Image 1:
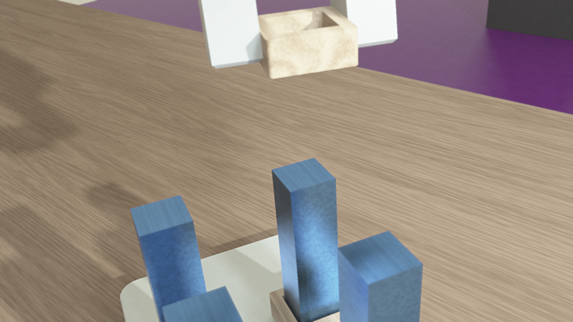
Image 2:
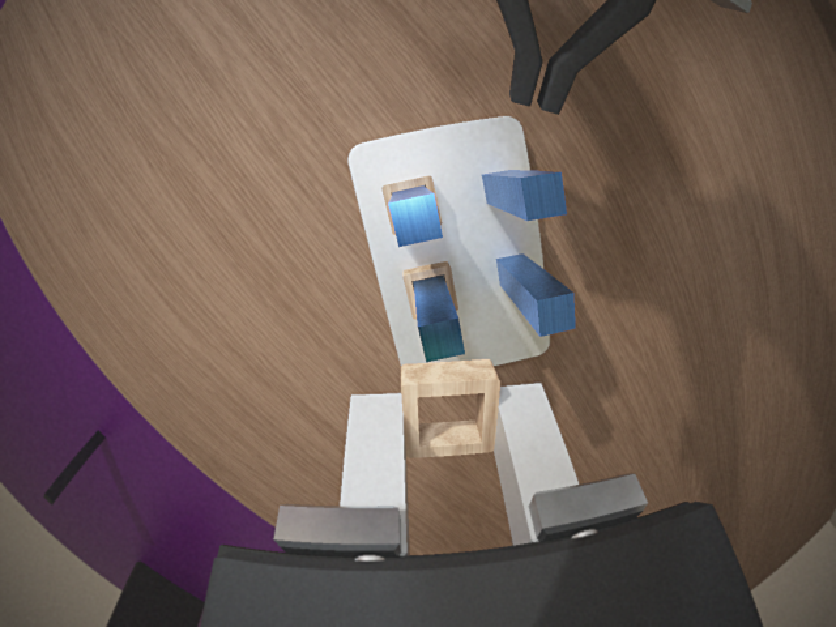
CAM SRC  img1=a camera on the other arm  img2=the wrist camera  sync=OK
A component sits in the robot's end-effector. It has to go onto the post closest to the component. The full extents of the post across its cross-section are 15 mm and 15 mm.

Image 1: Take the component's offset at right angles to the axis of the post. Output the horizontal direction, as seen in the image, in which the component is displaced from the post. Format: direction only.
right
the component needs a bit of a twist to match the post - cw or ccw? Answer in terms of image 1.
ccw
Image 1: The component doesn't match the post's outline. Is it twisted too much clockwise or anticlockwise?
clockwise
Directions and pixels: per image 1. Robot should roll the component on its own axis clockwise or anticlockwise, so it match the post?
anticlockwise
